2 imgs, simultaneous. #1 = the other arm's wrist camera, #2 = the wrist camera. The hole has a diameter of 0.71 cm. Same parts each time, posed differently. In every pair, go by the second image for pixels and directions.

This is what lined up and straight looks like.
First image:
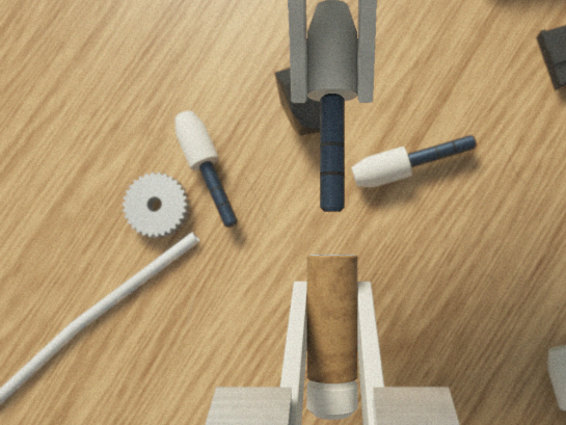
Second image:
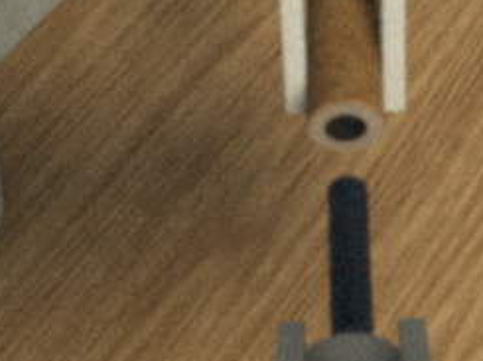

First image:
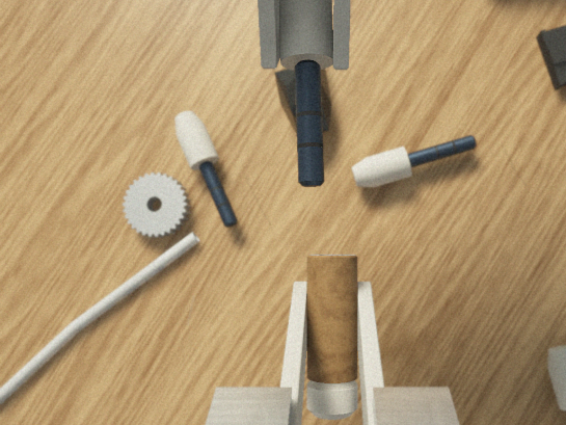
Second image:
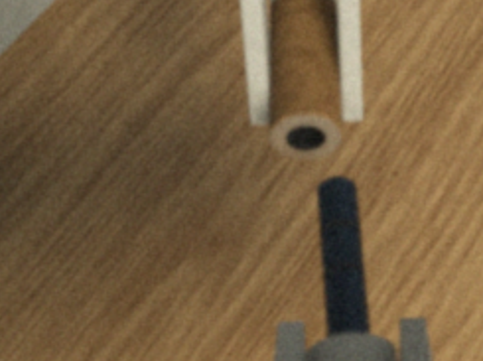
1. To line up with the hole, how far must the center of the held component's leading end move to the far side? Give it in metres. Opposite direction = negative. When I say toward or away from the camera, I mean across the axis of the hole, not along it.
0.0091

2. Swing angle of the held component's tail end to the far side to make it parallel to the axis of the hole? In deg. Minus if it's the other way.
0

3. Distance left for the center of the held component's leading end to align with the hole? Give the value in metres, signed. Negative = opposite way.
0.0048

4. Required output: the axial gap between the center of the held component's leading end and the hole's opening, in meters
0.0168 m
